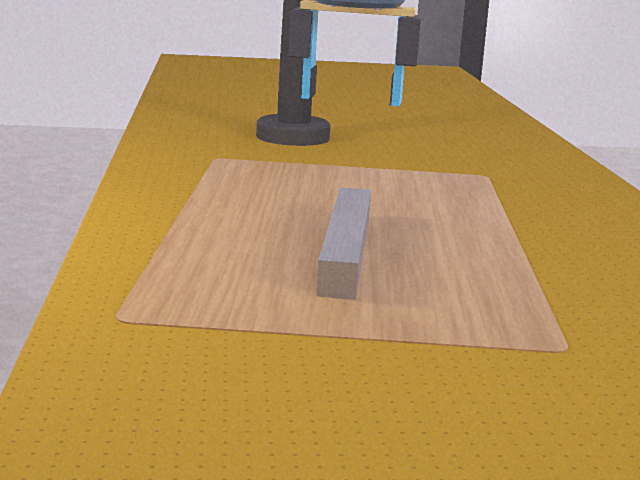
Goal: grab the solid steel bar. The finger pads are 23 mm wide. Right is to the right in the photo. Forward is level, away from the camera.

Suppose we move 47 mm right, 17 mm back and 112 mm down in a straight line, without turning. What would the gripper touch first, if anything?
The solid steel bar
